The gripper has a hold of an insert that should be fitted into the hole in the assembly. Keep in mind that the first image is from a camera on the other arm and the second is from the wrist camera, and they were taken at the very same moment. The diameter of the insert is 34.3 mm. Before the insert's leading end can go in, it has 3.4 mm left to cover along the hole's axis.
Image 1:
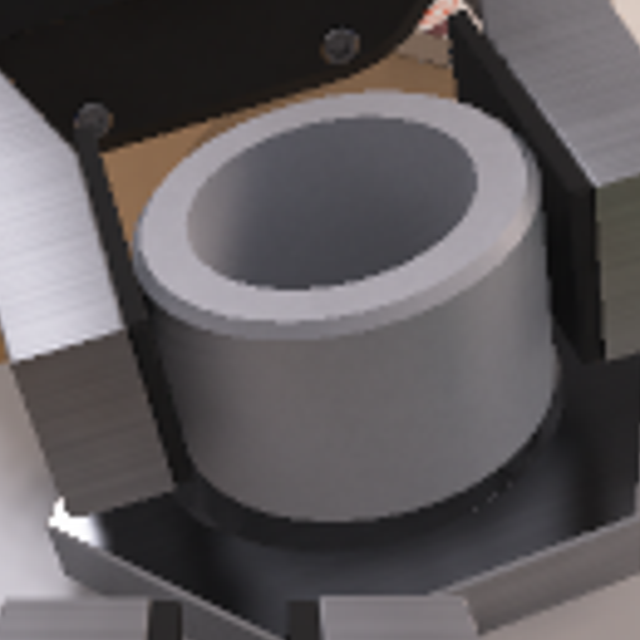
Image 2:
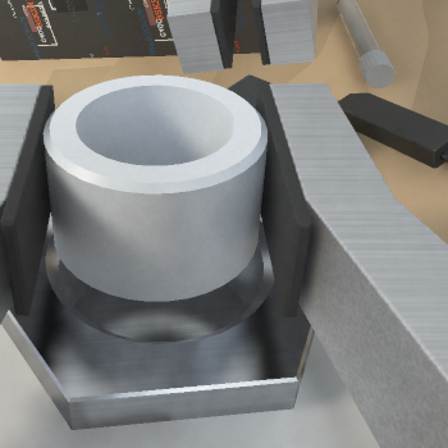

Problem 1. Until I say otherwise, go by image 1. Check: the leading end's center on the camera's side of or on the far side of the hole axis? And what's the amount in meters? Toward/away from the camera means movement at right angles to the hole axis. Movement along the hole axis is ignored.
camera's side, 0.0020 m

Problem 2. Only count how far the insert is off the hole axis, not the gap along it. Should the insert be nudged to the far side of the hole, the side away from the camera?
Yes

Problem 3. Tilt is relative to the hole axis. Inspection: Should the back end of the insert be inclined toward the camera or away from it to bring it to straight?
The back end should be inclined 2° away from the camera.

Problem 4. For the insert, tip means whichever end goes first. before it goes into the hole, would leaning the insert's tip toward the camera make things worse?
no

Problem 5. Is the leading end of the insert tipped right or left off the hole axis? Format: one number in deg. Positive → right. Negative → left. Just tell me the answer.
0

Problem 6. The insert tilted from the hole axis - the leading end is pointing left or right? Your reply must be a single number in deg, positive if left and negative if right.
0

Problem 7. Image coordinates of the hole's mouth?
(354, 408)

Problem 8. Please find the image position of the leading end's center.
(363, 390)

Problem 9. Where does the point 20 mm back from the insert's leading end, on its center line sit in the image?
(329, 203)

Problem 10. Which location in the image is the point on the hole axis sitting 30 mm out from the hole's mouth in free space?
(297, 119)

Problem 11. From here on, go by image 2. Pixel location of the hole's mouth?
(160, 249)

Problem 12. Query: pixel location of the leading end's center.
(155, 226)

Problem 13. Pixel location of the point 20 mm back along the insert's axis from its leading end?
(155, 124)

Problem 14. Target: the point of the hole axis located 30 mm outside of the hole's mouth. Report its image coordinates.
(161, 95)

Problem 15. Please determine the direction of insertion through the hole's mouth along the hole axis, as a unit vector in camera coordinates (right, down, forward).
[0.01, 0.85, 0.53]

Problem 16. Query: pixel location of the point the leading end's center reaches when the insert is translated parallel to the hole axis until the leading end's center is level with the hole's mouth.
(155, 241)

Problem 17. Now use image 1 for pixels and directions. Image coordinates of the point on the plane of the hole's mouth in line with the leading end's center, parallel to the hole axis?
(369, 419)

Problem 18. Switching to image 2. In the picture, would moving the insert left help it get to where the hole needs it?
No

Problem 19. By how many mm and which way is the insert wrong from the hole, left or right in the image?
0.9 mm left
